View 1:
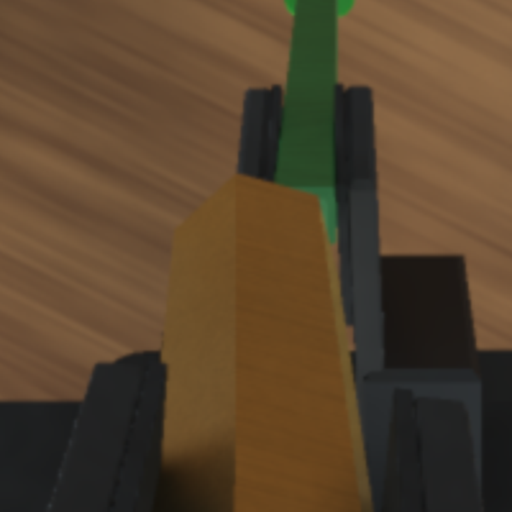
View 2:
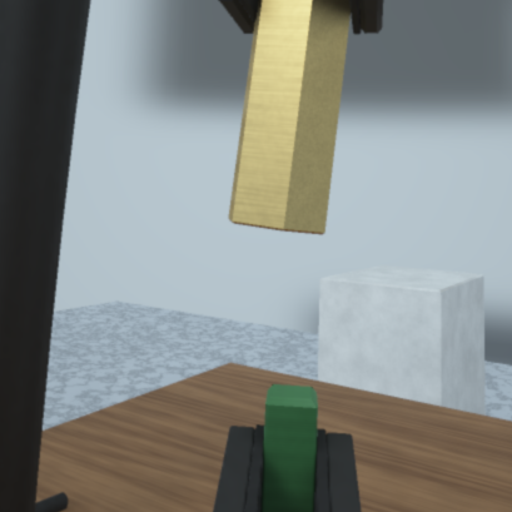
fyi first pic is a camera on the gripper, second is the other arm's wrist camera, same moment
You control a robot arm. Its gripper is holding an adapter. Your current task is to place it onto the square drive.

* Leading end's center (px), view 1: (256, 250)
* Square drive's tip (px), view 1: (304, 219)
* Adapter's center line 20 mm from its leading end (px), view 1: (260, 393)
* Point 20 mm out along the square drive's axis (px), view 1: (298, 332)
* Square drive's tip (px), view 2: (292, 391)
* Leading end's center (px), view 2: (274, 227)
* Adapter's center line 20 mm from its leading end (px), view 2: (292, 90)
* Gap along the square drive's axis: 19.7 mm
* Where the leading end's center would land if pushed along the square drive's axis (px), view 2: (268, 372)
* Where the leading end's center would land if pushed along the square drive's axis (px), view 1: (269, 151)
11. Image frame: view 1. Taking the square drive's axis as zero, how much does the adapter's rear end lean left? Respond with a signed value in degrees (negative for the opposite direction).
-5
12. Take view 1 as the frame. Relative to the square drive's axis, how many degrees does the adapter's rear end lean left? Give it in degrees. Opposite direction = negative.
-5
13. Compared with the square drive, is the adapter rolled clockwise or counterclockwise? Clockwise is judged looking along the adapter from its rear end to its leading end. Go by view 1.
Clockwise
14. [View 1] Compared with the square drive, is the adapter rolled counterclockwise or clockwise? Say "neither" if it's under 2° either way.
Clockwise
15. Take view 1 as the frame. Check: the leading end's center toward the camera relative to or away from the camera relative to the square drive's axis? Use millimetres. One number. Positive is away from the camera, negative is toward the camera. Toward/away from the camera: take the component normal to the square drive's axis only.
-7.0
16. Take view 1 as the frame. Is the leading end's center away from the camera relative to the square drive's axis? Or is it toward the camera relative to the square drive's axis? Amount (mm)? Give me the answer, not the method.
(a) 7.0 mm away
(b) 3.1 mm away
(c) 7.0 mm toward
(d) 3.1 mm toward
c
